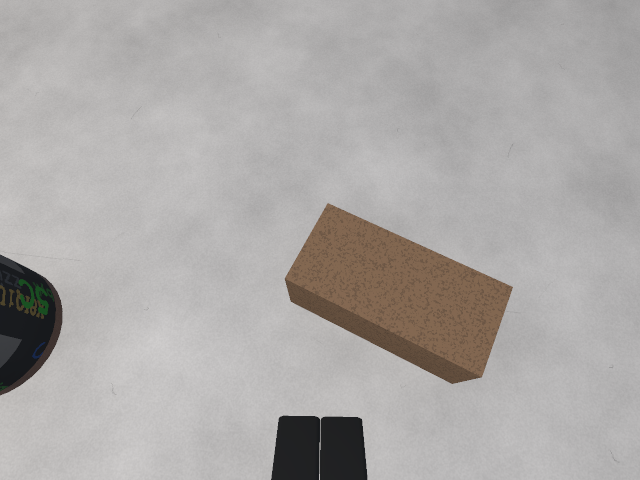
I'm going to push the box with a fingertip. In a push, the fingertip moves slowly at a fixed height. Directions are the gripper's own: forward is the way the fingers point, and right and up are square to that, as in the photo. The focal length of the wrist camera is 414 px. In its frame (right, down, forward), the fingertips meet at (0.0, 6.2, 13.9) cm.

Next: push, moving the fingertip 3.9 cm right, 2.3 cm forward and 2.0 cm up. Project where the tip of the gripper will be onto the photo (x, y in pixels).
(429, 333)

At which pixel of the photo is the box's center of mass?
(391, 295)

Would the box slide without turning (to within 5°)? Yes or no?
No
